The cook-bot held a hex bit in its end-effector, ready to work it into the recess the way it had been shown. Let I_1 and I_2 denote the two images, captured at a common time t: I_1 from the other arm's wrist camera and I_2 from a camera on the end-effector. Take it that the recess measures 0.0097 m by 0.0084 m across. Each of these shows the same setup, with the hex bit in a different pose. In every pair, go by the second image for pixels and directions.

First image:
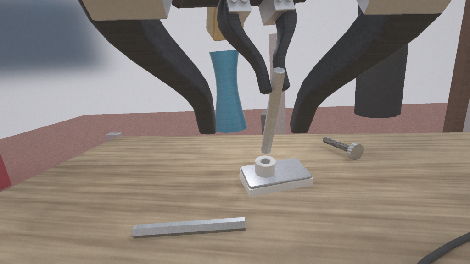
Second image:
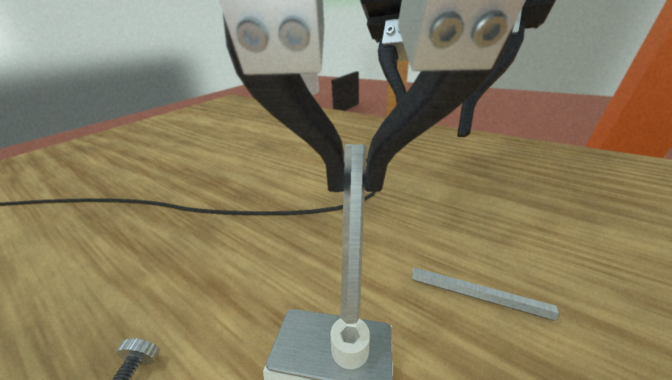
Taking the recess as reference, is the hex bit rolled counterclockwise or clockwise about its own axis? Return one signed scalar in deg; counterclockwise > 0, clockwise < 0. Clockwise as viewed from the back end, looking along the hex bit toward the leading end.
17

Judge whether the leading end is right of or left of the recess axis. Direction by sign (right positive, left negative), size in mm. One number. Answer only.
0.0

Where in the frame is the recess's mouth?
[350, 333]

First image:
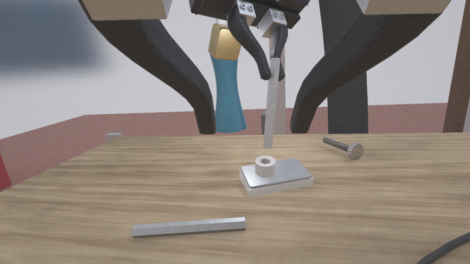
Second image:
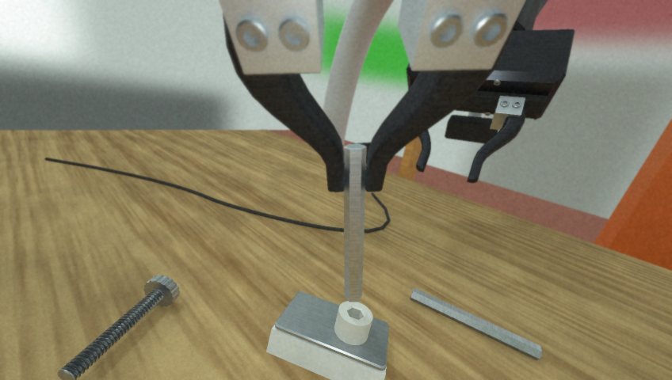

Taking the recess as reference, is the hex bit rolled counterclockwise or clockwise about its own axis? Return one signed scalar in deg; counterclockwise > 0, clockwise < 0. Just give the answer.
16

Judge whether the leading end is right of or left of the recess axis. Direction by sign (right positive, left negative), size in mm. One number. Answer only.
-3.4

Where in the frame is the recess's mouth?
[355, 312]

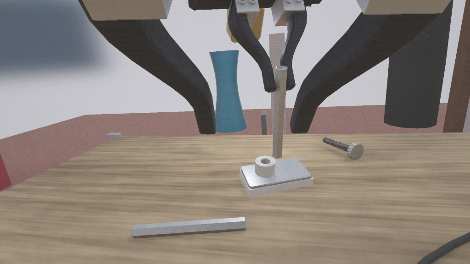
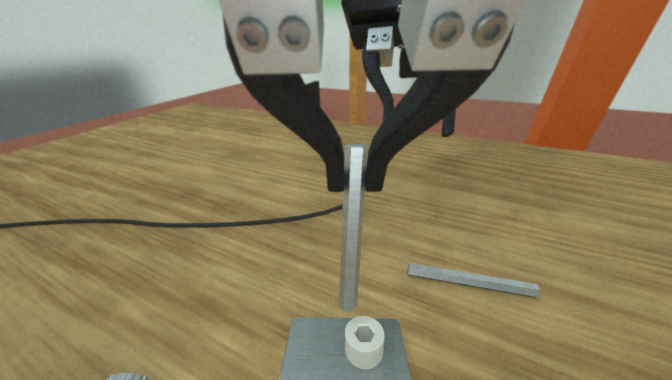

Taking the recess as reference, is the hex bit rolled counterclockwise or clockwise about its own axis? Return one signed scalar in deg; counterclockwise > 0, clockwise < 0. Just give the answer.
1

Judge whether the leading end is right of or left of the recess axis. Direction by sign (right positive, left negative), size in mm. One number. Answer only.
-8.6

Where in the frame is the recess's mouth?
[364, 332]
